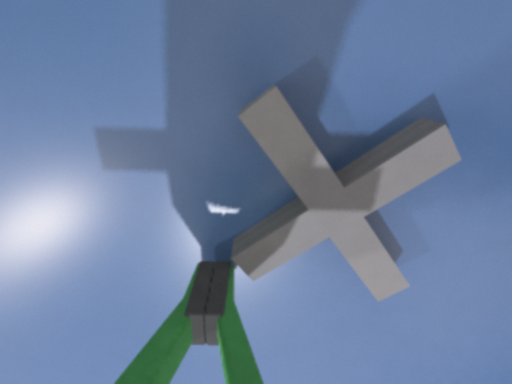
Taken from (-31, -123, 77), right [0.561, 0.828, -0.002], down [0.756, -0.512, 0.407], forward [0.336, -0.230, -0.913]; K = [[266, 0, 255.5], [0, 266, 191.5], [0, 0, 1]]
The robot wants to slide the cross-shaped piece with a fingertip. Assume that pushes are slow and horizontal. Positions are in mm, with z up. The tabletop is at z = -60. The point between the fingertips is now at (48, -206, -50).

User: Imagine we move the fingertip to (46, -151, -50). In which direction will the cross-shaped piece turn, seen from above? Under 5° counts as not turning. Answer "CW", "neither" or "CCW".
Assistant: neither
